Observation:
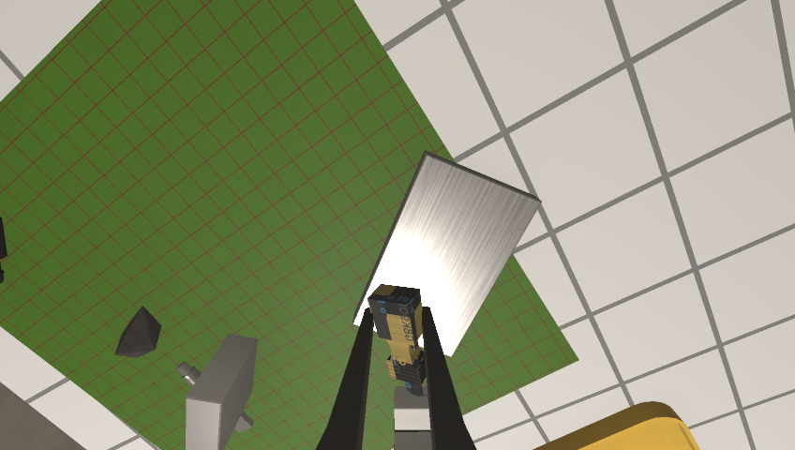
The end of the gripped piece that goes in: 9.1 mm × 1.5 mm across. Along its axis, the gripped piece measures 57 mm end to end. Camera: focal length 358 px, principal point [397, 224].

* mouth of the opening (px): [422, 395]
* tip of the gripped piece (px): [414, 393]
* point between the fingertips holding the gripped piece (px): [397, 311]
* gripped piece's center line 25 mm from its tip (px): [405, 353]
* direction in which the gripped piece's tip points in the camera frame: [0.17, 0.92, 0.36]
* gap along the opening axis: 18.7 mm
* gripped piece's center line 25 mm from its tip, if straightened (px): [414, 352]
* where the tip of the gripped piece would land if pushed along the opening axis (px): [414, 422]
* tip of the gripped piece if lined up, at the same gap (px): [422, 368]
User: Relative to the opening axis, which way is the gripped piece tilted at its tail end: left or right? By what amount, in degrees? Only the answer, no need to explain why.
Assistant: 8.7 degrees left
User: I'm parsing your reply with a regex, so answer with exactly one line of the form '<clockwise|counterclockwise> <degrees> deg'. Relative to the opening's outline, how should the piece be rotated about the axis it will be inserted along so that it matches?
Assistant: counterclockwise 27.3 deg
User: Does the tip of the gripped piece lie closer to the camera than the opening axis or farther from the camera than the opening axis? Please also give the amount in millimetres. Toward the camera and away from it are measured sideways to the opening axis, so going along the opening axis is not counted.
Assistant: 17.0 mm closer
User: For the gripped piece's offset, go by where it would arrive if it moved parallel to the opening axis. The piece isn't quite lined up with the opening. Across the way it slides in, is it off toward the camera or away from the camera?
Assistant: toward
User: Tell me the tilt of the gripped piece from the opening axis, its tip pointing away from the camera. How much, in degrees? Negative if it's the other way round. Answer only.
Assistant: 0.5
